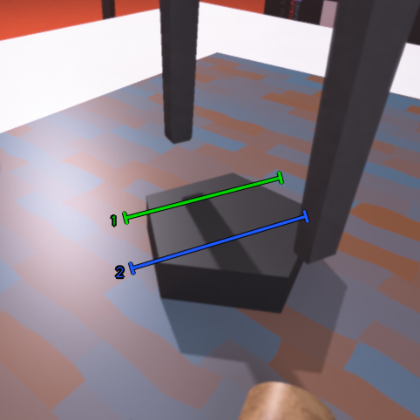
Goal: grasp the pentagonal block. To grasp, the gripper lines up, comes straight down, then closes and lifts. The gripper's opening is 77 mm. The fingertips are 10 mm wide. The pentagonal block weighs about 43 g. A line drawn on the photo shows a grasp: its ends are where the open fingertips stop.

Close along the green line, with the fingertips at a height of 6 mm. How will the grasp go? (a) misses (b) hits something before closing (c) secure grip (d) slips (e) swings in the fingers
d
